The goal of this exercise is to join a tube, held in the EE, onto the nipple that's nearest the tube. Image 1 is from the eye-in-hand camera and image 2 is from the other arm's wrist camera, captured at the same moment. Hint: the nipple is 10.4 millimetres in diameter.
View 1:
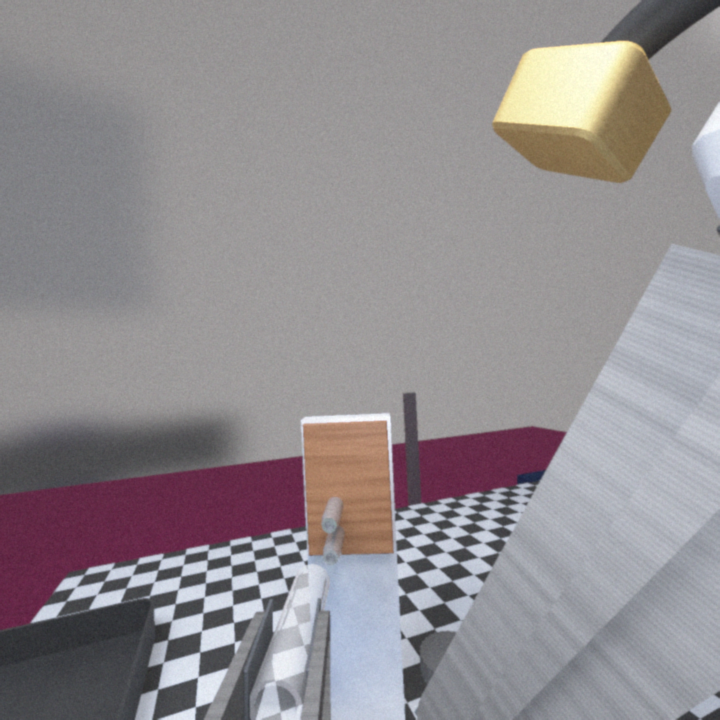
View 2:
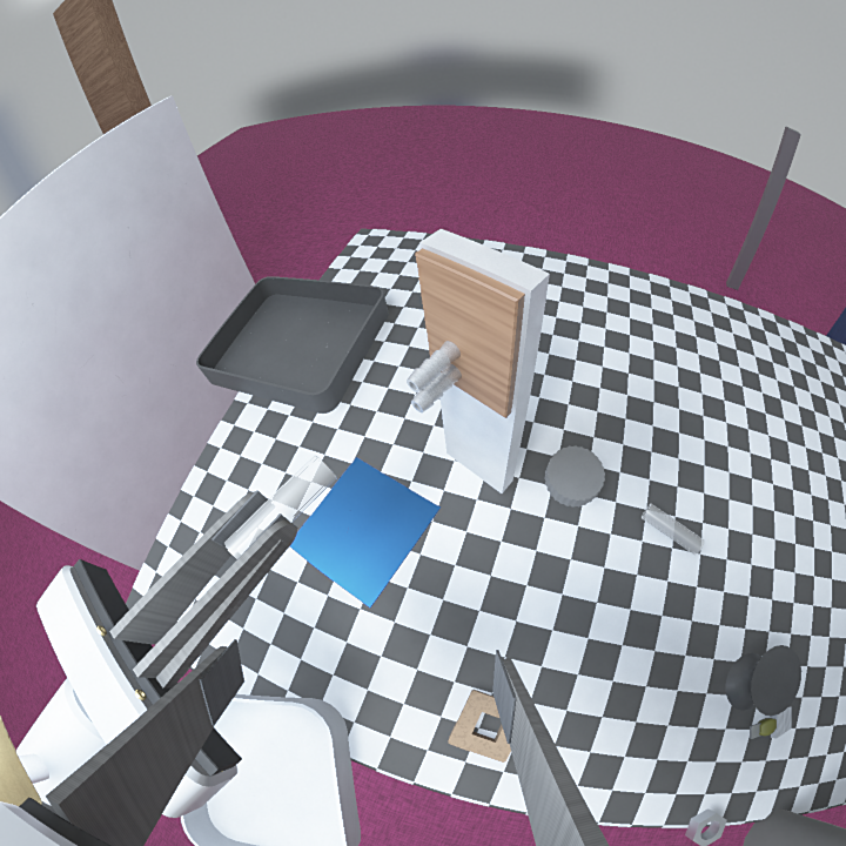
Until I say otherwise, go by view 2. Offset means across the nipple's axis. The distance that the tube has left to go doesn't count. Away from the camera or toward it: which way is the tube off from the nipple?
toward

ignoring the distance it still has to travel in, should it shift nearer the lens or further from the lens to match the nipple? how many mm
further from the lens, 1.5 mm
